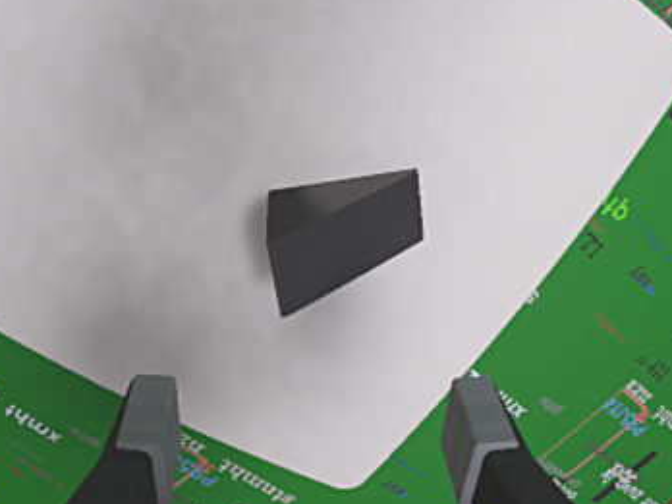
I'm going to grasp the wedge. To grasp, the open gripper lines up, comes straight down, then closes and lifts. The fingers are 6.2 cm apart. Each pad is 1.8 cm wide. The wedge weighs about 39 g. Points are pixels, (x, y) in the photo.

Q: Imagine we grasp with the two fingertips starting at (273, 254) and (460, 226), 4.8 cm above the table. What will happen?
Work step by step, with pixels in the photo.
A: Way in: clear.
Between the pads: nothing. They close 0.4 cm short of it.
Answer: The fingers miss it, and close on air.
